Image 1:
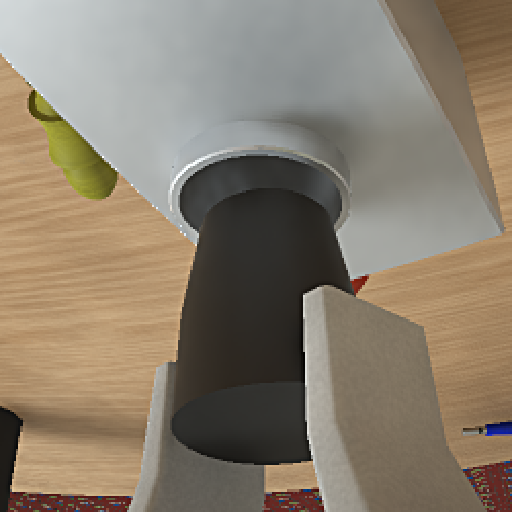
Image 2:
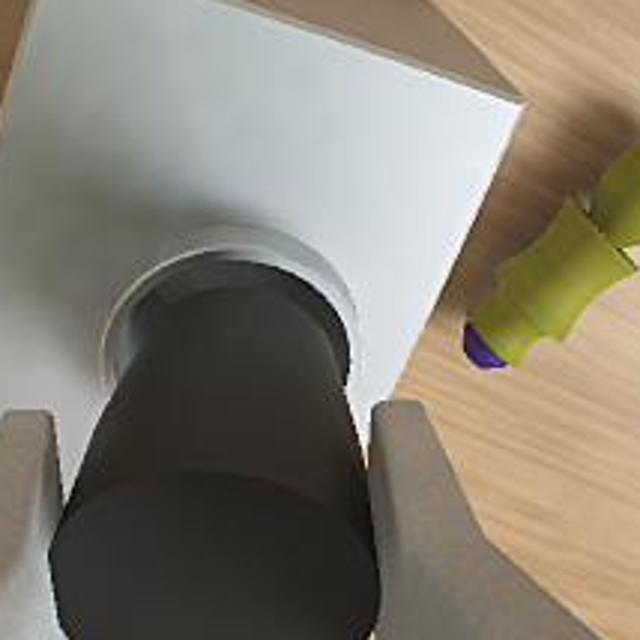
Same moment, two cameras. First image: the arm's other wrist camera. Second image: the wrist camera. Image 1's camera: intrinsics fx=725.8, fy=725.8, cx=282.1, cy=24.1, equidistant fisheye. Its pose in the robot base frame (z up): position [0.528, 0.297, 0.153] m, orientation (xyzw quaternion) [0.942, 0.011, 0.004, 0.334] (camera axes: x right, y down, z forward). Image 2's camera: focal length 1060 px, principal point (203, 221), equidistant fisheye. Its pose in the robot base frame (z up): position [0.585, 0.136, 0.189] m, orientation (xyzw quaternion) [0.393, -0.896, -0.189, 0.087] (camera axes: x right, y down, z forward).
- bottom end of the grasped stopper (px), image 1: (266, 232)
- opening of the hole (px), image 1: (260, 207)
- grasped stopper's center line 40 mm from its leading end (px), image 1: (276, 423)
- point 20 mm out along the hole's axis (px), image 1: (258, 296)
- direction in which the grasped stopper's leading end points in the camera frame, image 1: [-0.05, -0.56, 0.82]
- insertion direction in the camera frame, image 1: [0.00, -0.63, 0.78]
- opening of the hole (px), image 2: (232, 366)
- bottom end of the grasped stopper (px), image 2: (237, 372)
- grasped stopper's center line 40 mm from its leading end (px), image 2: (212, 593)
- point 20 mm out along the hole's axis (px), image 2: (238, 456)
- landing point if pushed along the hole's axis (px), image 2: (236, 352)
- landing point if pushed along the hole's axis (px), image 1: (266, 212)
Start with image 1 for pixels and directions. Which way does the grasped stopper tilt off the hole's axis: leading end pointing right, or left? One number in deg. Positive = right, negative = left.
-3
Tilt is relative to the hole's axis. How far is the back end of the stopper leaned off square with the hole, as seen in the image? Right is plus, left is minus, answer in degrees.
3°
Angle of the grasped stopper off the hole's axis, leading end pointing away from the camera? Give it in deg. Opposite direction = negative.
5
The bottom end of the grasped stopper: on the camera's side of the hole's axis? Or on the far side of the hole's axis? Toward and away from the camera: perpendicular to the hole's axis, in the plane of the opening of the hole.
far side
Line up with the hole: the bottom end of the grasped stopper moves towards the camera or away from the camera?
towards
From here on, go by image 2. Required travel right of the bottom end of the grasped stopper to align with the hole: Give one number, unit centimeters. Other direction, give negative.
-0.05
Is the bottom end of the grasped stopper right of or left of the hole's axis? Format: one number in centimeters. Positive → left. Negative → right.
-0.05
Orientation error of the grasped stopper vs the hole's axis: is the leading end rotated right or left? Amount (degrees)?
right, 6°
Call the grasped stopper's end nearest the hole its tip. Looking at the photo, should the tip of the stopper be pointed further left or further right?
It should be pointed further left.
